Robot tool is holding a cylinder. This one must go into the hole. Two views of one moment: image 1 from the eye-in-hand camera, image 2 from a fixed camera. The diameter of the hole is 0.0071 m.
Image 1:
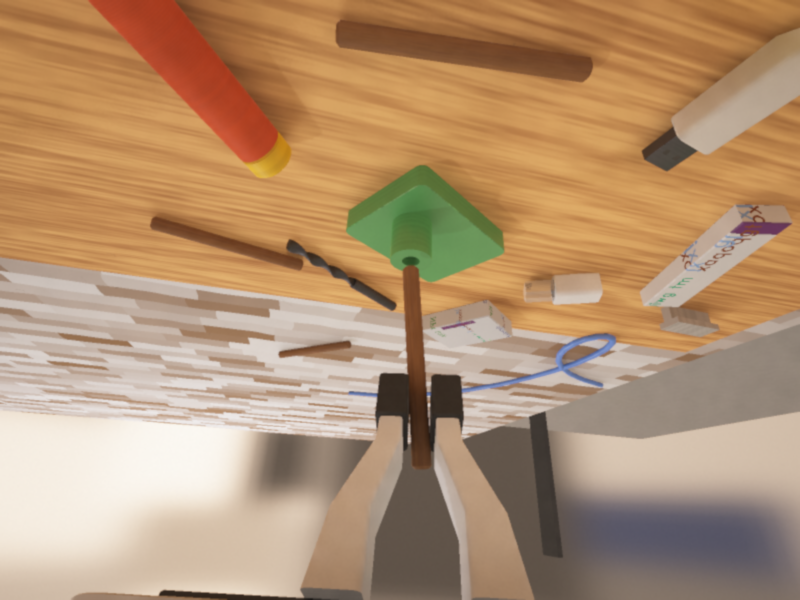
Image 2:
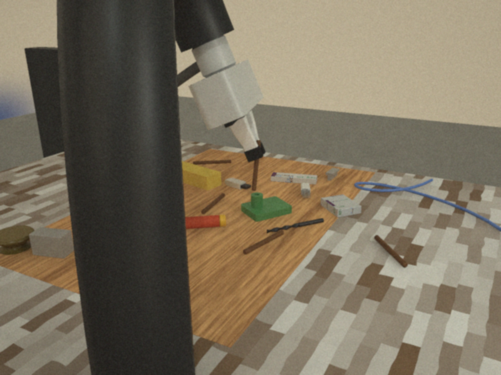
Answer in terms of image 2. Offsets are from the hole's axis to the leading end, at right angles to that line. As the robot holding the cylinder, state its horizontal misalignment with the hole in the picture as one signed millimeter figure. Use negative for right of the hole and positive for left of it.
+4 mm
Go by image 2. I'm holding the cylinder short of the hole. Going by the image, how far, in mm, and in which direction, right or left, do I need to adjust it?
4 mm, right
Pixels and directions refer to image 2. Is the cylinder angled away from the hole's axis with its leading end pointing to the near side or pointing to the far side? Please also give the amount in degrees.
3 degrees to the near side
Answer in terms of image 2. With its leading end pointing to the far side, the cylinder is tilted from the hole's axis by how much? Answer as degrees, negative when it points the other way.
-3
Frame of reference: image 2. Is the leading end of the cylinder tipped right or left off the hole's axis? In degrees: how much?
6 degrees left
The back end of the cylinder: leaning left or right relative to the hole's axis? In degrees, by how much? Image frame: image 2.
6 degrees right
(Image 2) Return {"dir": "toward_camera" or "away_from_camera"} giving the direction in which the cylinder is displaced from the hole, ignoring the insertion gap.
{"dir": "away_from_camera"}
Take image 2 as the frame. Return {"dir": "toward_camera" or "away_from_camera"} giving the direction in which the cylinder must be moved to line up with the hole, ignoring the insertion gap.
{"dir": "toward_camera"}
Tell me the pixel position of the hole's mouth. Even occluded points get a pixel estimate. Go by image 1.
[410, 261]
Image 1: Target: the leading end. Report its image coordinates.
[410, 267]
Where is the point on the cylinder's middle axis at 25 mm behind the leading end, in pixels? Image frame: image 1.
[414, 330]
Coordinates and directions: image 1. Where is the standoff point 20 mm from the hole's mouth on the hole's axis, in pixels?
[409, 306]
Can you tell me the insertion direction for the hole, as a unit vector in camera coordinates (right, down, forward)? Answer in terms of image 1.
[0.04, -0.89, 0.45]
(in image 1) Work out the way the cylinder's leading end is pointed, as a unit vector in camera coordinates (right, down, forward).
[-0.04, -0.92, 0.38]
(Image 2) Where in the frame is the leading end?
[253, 190]
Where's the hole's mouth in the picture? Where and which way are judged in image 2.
[256, 194]
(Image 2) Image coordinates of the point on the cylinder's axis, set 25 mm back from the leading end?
[255, 173]
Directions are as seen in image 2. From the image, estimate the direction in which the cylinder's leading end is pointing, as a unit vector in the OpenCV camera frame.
[-0.09, 0.95, 0.30]
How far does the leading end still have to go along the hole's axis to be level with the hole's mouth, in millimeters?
6 mm
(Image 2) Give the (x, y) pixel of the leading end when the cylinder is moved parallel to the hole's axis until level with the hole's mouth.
[253, 194]
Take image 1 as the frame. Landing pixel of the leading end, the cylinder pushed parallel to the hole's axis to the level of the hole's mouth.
[410, 255]
